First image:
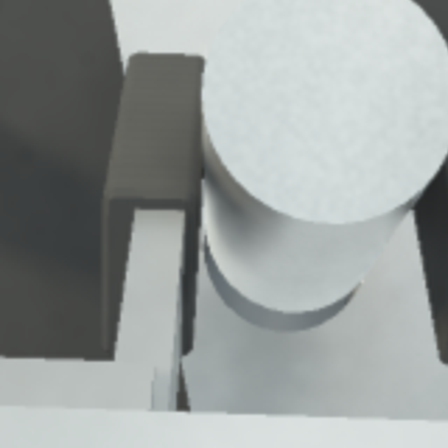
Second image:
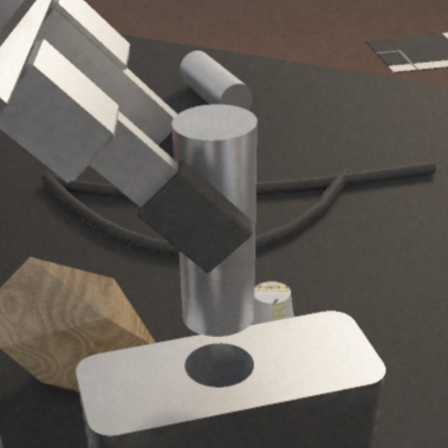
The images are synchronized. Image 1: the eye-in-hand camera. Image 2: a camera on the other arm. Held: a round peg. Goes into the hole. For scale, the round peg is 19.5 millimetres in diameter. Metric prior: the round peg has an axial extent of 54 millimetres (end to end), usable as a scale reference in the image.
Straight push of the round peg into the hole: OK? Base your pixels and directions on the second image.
Yes. It's lined up and straight, so slide it straight in.

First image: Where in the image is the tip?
x=293, y=218

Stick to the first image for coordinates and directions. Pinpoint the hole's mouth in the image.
x=286, y=244

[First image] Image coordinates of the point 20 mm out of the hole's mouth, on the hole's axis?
x=294, y=214

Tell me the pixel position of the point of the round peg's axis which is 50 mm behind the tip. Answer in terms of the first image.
x=326, y=106

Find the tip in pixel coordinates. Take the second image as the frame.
x=218, y=315

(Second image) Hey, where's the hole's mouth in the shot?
x=219, y=364

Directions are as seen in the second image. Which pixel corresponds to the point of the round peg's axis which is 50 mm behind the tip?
x=214, y=140

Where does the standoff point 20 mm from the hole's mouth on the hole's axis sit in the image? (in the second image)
x=218, y=307

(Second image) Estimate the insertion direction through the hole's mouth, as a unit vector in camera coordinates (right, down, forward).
[0.04, 0.74, 0.67]

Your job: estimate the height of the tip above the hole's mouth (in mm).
17.5 mm

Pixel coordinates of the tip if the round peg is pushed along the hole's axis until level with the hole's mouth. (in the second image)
x=219, y=364

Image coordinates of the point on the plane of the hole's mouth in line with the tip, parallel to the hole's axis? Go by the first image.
x=286, y=244
